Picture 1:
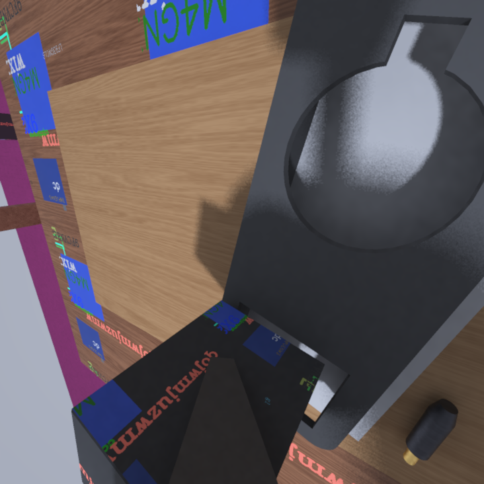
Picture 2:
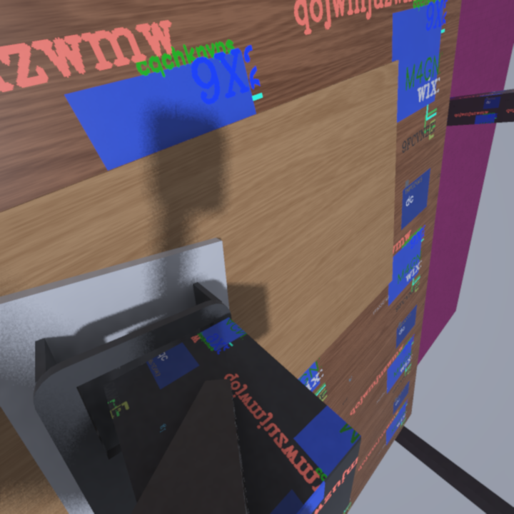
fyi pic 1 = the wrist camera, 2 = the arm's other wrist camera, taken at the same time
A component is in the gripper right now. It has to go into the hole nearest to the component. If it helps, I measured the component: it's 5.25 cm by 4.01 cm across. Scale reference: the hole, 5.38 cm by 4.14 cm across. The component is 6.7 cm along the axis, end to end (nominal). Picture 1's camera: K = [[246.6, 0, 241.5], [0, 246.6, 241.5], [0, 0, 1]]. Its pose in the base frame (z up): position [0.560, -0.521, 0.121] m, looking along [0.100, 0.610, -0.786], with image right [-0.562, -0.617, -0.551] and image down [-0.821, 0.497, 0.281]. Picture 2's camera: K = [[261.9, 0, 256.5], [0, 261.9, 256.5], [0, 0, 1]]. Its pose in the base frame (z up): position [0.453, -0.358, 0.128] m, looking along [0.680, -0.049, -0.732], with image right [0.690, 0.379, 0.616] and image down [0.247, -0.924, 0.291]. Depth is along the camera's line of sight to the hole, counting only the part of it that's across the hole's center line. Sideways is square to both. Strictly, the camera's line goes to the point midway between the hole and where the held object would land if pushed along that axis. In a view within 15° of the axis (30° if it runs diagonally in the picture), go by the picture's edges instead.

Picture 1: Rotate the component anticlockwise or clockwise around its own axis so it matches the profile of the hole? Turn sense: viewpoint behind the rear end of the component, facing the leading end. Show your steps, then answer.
Across its leading end, its midline runs from x=215, y=330 to x=309, y=395
Matched to the hole, that would run from x=216, y=327 to x=308, y=397
So it's rolled about 3° anticlockwise
Answer: Clockwise

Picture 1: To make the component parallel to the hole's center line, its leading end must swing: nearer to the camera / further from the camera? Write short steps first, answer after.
Leading end at x=258, y=359
50 mm back along its center line: x=180, y=460
If it were straight, that would be at x=179, y=462
The difference has a component of 1.8 px nearer to the camera
At about 1.23 px/mm, that's 1.8 / 1.23 = 1.5 mm
Its rear end leans asin(1.5 / 50) = 2° that way, so its leading end points further from the camera
Answer: Nearer

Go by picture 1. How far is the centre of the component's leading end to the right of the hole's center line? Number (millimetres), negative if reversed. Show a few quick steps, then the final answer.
Leading end at x=258, y=359, hole at x=275, y=364
Gap along the axis ≈ 2.9 mm
Pushed straight in, it lands at x=261, y=355
Its miss has a component of 16.9 px to the left
Scale that way ≈ 2.23 px/mm
Offset = 16.9 / 2.23 = 7.6 mm
Answer: -7.6
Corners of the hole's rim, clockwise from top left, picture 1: x=239, y=301, x=350, y=375, x=312, y=429, x=223, y=357
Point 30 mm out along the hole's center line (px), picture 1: x=240, y=418
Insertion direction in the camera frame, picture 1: [0.55, -0.28, 0.79]
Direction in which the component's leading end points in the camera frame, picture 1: [0.54, -0.25, 0.80]
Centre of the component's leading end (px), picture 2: x=183, y=379
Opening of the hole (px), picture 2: x=164, y=386
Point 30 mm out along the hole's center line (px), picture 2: x=195, y=443
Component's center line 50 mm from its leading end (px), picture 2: x=252, y=488
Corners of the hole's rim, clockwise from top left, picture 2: x=76, y=387, x=213, y=321, x=222, y=386, x=108, y=459
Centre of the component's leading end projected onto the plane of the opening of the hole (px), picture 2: x=180, y=375
